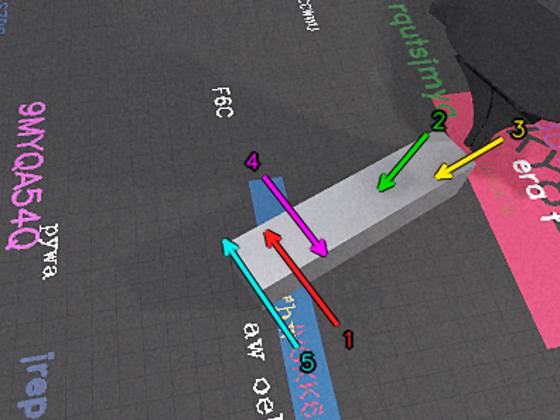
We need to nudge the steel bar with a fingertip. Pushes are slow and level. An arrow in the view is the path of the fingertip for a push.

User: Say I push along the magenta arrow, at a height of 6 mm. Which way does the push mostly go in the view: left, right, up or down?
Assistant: down

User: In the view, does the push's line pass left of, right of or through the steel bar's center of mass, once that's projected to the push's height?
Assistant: Left of it

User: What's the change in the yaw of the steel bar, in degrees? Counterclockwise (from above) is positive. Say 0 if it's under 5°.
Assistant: 24
